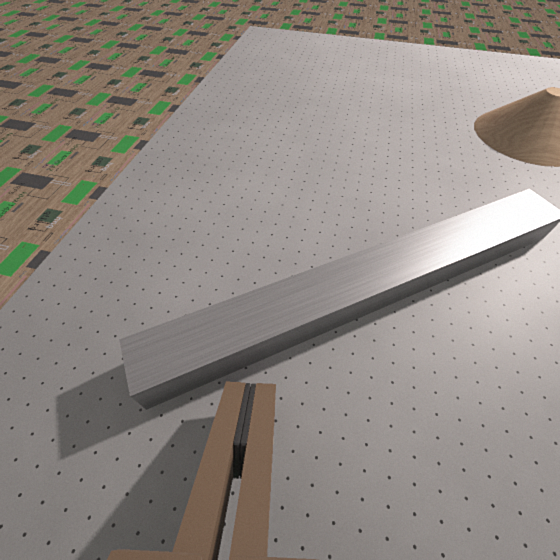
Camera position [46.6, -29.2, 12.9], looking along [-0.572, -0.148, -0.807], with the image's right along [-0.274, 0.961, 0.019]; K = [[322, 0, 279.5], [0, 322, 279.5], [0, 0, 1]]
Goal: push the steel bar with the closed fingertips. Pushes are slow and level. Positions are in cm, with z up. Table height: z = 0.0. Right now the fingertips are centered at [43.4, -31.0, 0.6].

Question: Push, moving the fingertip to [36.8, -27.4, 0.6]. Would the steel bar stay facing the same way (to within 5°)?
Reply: No.

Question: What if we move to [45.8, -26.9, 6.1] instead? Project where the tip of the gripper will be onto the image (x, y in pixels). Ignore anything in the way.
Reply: [411, 509]

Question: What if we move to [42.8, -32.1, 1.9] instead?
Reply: [223, 361]

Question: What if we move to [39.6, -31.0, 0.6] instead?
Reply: [278, 312]

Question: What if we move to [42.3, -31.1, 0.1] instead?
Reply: [257, 374]
